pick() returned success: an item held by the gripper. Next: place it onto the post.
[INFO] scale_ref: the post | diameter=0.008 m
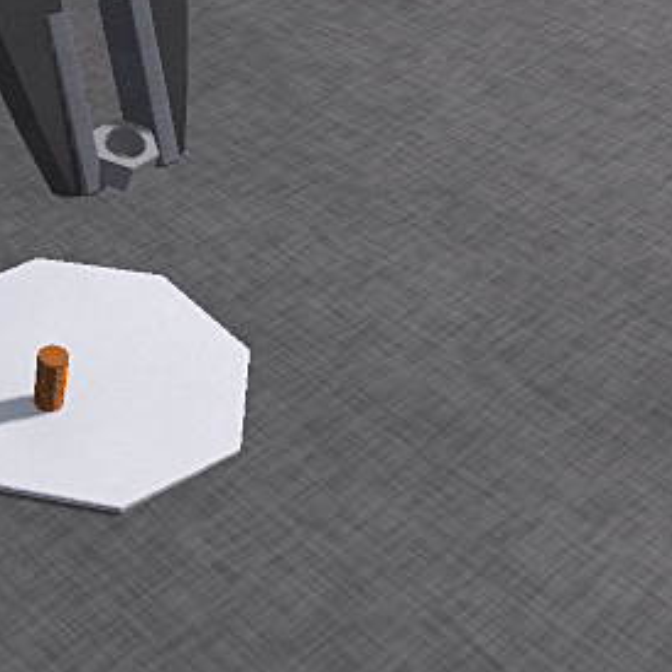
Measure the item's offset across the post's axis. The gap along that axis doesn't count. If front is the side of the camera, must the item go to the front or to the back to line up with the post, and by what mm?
To the front, 1.8 mm.
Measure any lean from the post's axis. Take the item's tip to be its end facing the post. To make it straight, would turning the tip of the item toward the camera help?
Yes
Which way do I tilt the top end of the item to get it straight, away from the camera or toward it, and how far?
Away from the camera, 8.9 degrees
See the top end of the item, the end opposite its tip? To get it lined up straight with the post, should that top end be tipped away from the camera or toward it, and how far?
Away from the camera, 8.9 degrees.
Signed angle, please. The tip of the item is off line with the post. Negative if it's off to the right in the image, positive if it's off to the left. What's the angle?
6.8°
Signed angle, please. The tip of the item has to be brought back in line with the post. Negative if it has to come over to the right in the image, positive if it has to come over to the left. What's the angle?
-6.8°
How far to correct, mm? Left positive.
9.2 mm
